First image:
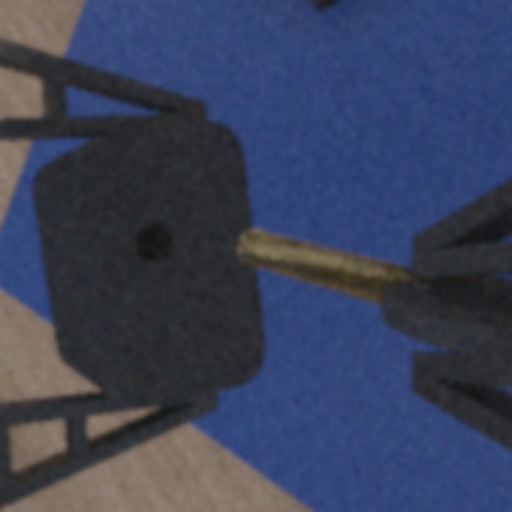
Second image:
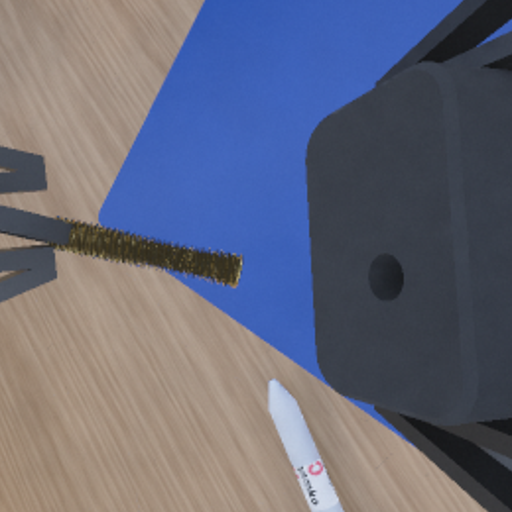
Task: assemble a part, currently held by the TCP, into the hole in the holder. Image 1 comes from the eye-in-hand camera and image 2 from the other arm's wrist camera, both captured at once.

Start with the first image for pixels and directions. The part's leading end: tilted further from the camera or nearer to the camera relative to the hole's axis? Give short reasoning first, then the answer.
Leading end at [249, 246]
20 mm back along its center line: [413, 292]
If it were straight, that would be at [359, 247]
The difference has a component of 68.3 px further from the camera
At about 10.3 px/mm, that's 68.3 / 10.3 = 6.6 mm
Its rear end leans asin(6.6 / 20) = 19° that way, so its leading end points nearer to the camera
Final answer: Nearer

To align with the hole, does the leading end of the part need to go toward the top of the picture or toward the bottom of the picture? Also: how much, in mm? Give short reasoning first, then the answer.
Leading end at [249, 246], hole at [154, 243]
Gap along the axis ≈ 13.6 mm
Pushed straight in, it lands at [200, 245]
Its miss has a component of 1.4 px toward the bottom of the picture
Scale that way ≈ 7.97 px/mm
Offset = 1.4 / 7.97 = 0.2 mm
Final answer: 0.2 mm up

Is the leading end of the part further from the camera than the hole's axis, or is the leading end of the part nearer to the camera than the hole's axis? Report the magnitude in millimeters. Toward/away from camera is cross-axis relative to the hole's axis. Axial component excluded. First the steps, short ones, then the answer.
The first image: leading end at [249, 246], hole at [154, 243]
The second image: leading end at [239, 271], hole at [385, 277]
Let g be the gap along the axis, d the offset away from the first image's camera, and s the offset downward in the first image
s ≈ 0.2 mm
In the first image it looks 10.4 mm out along the axis: 0.33 g + 0.94 d = 10.4
In the second image it looks 14.3 mm out along the axis: 0.76 g + 0.65 d - 0.1 s = 14.3
Solving: g = 13.4 mm, d = 6.4 mm
Final answer: 6.4 mm further

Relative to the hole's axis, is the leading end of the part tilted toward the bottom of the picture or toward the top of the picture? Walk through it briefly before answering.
Leading end at [249, 246]
20 mm back along its center line: [413, 292]
If it were straight, that would be at [359, 247]
The difference has a component of 45.0 px toward the bottom of the picture
At about 11.73 px/mm, that's 45.0 / 11.73 = 3.8 mm
Its rear end leans asin(3.8 / 20) = 11° that way, so its leading end points toward the top of the picture
Final answer: Up

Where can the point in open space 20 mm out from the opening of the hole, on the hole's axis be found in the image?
[221, 243]

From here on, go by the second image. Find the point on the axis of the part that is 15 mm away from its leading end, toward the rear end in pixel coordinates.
[106, 243]

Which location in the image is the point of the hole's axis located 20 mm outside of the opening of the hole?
[205, 282]

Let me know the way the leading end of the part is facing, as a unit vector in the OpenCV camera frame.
[0.98, 0.21, -0.07]

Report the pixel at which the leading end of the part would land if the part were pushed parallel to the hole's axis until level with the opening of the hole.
[346, 269]

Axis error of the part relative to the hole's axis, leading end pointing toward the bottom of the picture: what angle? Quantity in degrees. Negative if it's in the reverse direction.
14

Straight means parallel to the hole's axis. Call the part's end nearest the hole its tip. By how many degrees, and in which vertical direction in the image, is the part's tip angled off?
14° down

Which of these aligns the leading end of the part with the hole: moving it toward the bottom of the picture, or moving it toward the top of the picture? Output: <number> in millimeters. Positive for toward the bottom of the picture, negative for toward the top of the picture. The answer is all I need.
1.0

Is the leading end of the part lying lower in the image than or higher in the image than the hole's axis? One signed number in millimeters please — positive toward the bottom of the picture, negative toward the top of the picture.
-1.0
